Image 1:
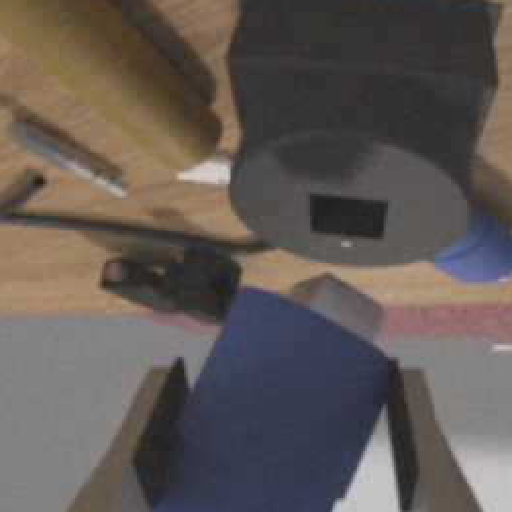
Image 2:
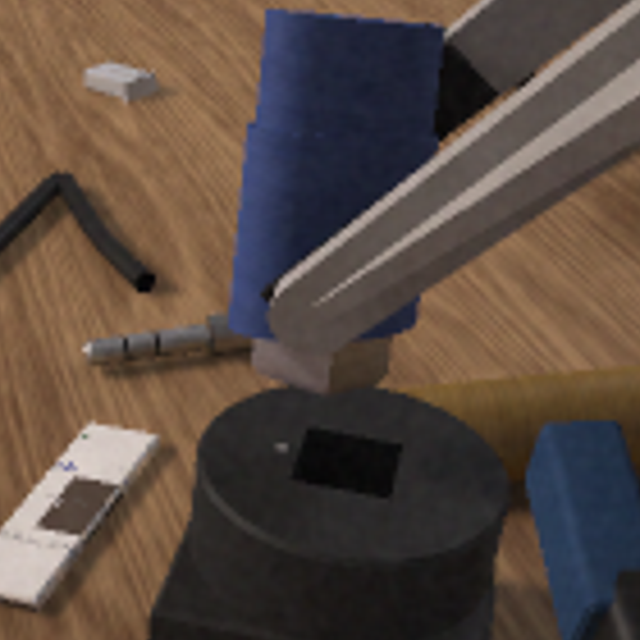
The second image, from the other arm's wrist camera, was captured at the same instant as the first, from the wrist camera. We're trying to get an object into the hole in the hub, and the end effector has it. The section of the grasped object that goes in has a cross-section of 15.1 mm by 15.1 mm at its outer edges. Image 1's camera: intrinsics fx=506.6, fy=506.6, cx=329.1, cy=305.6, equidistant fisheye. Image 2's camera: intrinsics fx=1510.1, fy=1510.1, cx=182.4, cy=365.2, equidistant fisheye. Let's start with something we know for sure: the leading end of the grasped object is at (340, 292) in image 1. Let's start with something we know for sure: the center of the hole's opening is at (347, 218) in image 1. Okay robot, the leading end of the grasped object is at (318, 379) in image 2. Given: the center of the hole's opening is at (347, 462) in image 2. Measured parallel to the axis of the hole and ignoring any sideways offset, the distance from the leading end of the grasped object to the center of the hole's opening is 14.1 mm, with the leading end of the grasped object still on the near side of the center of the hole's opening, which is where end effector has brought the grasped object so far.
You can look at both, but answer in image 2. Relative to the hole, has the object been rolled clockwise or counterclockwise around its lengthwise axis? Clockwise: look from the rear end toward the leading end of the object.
clockwise
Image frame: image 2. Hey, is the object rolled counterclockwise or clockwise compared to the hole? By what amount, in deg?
31 degrees clockwise
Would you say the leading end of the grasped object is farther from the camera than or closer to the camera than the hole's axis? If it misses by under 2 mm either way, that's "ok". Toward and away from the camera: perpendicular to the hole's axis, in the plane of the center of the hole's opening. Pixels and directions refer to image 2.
ok
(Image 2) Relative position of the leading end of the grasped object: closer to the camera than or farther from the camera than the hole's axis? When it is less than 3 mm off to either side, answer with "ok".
ok
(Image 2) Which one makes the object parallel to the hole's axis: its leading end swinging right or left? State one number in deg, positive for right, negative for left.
-1
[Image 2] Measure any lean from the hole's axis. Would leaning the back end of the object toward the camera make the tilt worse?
No
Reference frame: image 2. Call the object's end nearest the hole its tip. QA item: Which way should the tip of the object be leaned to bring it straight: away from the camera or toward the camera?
The tip should be leaned 16° away from the camera.
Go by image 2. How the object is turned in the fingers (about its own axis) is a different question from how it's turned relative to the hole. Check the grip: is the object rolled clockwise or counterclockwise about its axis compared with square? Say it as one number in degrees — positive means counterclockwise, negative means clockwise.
-30
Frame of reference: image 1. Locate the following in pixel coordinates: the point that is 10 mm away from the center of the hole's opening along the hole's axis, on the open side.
(342, 261)
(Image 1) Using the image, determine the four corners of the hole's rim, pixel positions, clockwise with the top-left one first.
(308, 193), (389, 201), (382, 240), (310, 233)
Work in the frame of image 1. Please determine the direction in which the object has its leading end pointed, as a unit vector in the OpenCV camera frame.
[0.39, -0.88, 0.29]
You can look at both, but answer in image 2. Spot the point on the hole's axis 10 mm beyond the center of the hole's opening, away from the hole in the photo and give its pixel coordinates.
(356, 409)
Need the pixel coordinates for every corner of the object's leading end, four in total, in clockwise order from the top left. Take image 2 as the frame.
(258, 374), (312, 363), (379, 384), (325, 396)
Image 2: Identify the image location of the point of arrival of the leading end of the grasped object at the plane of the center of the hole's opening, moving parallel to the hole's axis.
(308, 454)
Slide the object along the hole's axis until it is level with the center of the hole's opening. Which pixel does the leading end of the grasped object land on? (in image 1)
(346, 233)
